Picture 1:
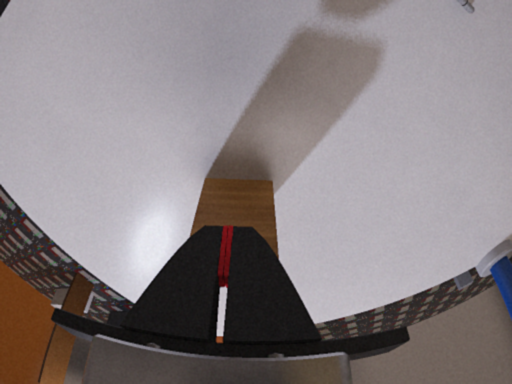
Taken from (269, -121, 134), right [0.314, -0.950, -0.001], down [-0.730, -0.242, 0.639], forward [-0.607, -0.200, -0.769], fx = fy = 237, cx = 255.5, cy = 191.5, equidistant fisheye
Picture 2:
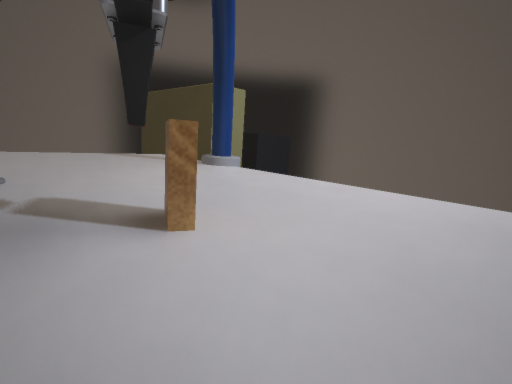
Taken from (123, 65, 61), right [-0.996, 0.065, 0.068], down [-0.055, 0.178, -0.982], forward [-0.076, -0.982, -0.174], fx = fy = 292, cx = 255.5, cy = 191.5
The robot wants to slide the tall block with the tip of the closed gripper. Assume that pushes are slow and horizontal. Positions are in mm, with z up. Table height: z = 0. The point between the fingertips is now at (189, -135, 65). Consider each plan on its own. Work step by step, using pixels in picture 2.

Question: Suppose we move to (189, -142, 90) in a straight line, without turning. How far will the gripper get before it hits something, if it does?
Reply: Path of the gripper's tip: (136, 126) to (140, 88)
Height above the table: 65 mm to 90 mm
Nothing is in the way.
Answer: All the way

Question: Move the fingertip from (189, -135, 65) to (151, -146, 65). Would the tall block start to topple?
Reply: Center of mass: (179, 172)
Path: (136, 126) to (198, 130)
The push is 65 mm up, and the edge of the base is 10 mm past the center of mass.
Tipping takes table friction over about 0.2, and most tables have more.
Answer: Yes

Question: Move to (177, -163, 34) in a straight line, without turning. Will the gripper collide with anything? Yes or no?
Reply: Path of the gripper's tip: (136, 126) to (165, 170)
Height above the table: 65 mm to 34 mm
After 26 mm, a finger hits the tall block at (167, 120).
Answer: Yes

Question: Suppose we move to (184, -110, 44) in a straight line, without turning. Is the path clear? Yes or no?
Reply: Path of the gripper's tip: (136, 126) to (131, 160)
Height above the table: 65 mm to 44 mm
Nothing is in the way.
Answer: Yes
